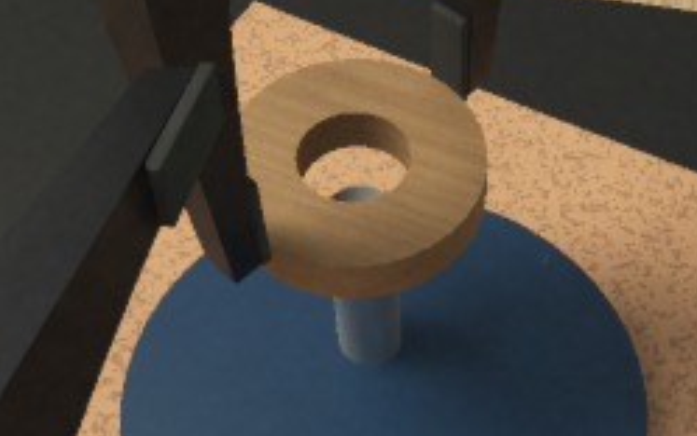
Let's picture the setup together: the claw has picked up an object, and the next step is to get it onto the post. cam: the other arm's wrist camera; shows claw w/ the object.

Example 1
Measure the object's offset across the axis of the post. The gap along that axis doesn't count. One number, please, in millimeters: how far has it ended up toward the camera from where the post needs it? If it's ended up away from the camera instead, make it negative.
-1.1 mm

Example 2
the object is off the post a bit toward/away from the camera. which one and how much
away, 1.1 mm

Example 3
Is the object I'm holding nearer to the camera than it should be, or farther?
It's farther than it should be.
